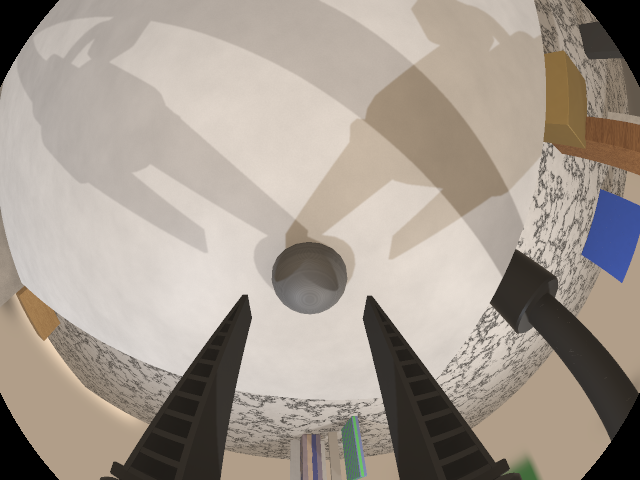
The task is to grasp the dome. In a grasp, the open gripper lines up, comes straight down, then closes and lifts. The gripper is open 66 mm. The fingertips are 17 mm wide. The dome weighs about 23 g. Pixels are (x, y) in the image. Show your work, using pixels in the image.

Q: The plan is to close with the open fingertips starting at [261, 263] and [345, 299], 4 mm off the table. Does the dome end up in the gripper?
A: Way in: clear.
The fingers overlap it by 22 mm from their tips.
Width at the pads: 51 mm
Once gripped, the pads press on it about 15° from head-on.
Weight: about 23 g
Center of mass: [309, 284], 4 mm horizontally from the middle of where it's gripped
The pads can hold that.
Answer: Yes.
